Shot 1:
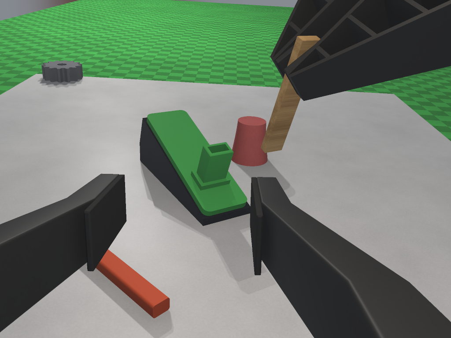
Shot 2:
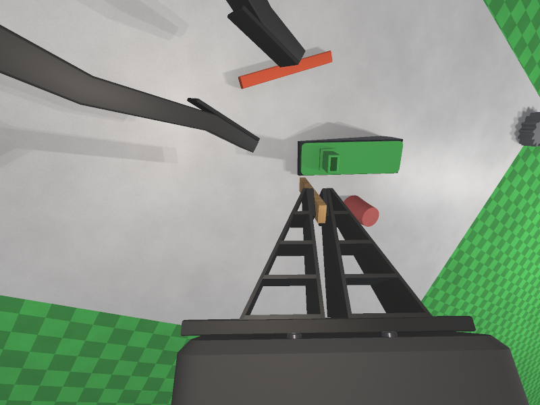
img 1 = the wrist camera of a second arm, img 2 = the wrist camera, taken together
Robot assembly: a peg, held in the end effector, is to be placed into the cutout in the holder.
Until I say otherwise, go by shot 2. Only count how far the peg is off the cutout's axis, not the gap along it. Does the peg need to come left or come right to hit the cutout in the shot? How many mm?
Right, 26 mm

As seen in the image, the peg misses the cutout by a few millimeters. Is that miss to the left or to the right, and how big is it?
To the left, 26 mm

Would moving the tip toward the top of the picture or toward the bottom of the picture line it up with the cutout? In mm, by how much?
Up, 10 mm

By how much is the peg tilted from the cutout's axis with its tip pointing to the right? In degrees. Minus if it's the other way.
-2.0

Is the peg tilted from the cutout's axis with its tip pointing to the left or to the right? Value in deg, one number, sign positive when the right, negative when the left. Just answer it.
-2.0
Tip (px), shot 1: (271, 148)
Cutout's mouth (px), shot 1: (218, 148)
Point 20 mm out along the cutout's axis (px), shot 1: (227, 117)
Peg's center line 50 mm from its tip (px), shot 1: (306, 48)
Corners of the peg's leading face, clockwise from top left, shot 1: (260, 147), (277, 145), (281, 150), (264, 152)
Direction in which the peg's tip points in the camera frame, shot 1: [-0.20, 0.75, 0.63]
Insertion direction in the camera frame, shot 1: [-0.22, 0.73, 0.65]
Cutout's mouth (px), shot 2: (333, 164)
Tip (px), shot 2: (302, 184)
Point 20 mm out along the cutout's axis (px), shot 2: (341, 170)
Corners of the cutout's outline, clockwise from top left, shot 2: (330, 157), (337, 157), (336, 171), (329, 171)
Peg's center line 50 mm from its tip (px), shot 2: (320, 211)
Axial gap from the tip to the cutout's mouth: 20 mm
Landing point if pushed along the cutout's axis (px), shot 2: (298, 177)
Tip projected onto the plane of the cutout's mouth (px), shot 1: (259, 180)

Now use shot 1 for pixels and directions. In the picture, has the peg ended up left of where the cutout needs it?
No

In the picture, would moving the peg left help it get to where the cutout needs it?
Yes
